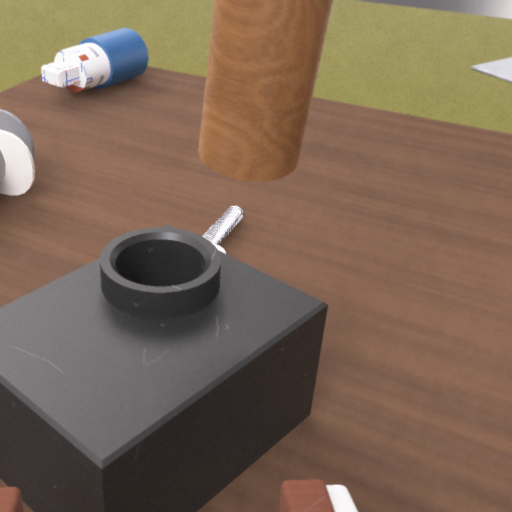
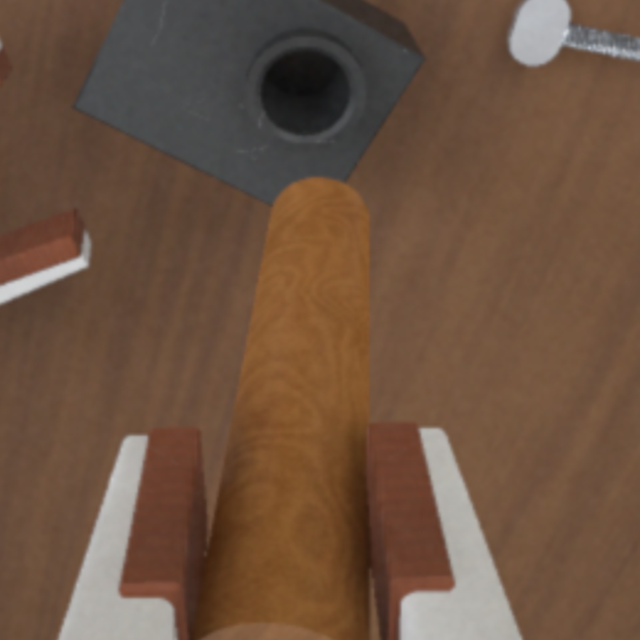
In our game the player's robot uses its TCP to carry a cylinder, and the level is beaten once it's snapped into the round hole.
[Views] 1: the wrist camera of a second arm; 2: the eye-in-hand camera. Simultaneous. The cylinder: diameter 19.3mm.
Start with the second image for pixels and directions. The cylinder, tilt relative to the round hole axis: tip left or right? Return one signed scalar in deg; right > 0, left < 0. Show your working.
Tip at (319, 220)
50 mm back along its center line: (302, 406)
If it were straight, that would be at (338, 382)
The difference has a component of 38.3 px left
At about 7.0 px/mm, that's 38.3 / 7.0 = 5.5 mm
Its tail end leans asin(5.5 / 50) = 6° that way, so its tip points right
Answer: 6
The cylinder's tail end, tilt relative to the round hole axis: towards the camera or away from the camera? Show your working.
If it were straight, the cylinder would be seen about 28° from end-on
It's seen about 33° from end-on
Its tail end leans 33 - 28 = 5° away from the camera, so its tip points towards the camera
Answer: Away
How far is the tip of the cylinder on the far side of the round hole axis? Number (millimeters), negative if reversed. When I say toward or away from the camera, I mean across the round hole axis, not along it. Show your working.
The second image: tip at (319, 220), round hole at (305, 95)
The first image: tip at (248, 154), round hole at (160, 257)
Let g be the gap along the axis, d the offset away from the second image's camera, and s the offset to the right in the second image
s ≈ 0.1 mm
In the second image it looks 24.4 mm out along the axis: 0.33 g + 0.95 d = 24.4
In the first image it looks 20.0 mm out along the axis: 0.84 g - 0.08 d + 0.53 s = 20.0
Solving: g = 25.4 mm, d = 16.9 mm
Answer: 16.9
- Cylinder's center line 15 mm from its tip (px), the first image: (259, 81)
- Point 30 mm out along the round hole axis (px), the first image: (160, 126)
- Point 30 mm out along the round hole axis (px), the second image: (311, 149)
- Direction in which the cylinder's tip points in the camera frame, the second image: [0.10, -0.49, 0.87]
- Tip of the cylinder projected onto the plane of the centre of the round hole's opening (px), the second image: (313, 167)
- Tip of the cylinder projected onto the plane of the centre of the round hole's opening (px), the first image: (239, 264)
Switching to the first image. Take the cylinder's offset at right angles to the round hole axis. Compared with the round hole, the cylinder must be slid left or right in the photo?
Left
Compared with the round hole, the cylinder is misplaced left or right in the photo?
Right
